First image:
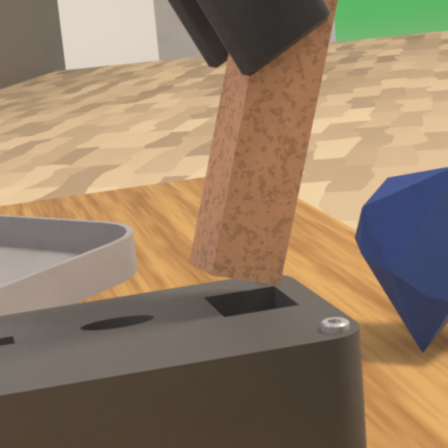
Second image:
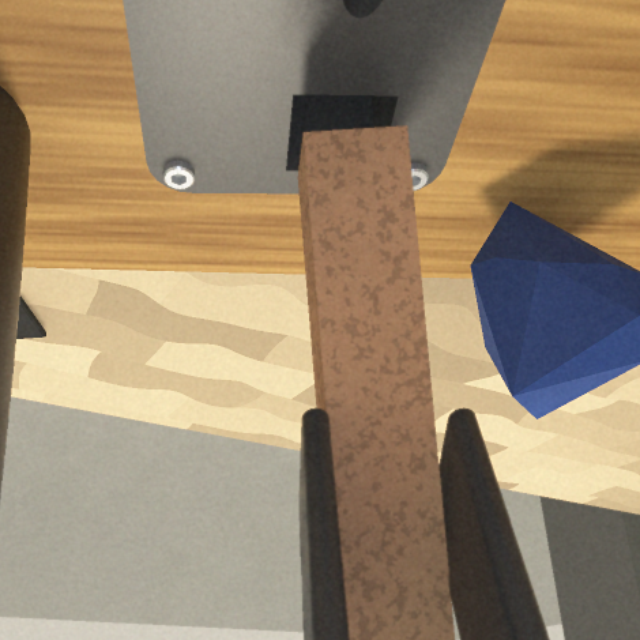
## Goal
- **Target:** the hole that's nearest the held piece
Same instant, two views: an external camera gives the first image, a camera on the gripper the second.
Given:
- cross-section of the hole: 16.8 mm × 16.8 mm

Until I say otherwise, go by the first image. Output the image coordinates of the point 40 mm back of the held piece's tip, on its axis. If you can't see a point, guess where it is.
(268, 92)

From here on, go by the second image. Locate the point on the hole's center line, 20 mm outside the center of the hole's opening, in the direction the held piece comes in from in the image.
(347, 233)

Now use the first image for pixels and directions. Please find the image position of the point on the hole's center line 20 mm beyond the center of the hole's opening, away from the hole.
(242, 213)

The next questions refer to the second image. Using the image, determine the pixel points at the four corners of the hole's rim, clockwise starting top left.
(292, 94), (398, 96), (379, 171), (285, 170)

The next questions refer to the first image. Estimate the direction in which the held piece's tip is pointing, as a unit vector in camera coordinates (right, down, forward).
[-0.16, 0.97, 0.16]

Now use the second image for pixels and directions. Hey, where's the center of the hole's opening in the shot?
(339, 135)

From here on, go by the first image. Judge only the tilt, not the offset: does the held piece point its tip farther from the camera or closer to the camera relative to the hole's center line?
closer

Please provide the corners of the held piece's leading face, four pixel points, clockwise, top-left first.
(189, 263), (254, 272), (280, 285), (211, 275)

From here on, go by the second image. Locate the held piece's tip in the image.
(349, 153)

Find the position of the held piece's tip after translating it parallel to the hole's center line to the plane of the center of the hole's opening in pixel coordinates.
(346, 121)

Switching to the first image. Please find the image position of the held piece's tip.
(233, 273)

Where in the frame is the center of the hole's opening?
(250, 301)

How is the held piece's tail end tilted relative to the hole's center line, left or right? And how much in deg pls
right, 15.6°

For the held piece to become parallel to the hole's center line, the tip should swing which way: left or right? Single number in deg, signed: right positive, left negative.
15.6

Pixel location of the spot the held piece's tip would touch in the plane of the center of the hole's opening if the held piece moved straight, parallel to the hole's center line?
(236, 302)

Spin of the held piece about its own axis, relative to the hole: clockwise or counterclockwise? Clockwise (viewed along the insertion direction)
counterclockwise

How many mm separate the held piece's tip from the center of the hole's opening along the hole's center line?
7 mm

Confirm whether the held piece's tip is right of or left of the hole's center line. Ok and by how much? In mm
left, 3 mm
